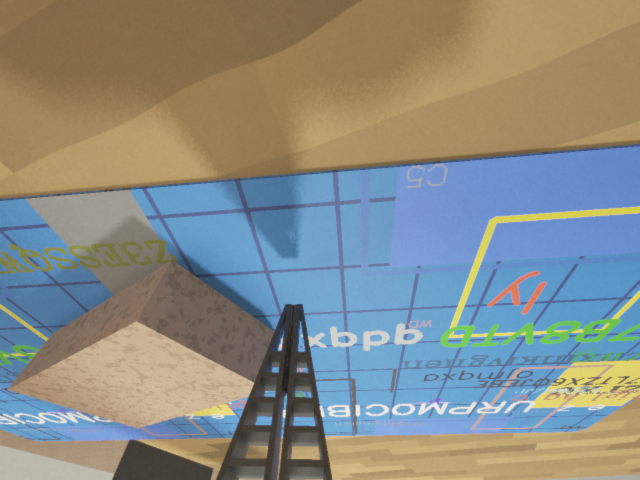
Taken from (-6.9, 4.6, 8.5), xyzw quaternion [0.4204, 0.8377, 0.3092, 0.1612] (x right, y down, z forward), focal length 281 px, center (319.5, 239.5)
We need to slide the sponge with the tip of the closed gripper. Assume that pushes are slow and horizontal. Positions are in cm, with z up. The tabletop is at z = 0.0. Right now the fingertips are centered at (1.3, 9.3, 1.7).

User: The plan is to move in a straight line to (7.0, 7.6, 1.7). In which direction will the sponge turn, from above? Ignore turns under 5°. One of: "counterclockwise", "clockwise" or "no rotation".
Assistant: no rotation
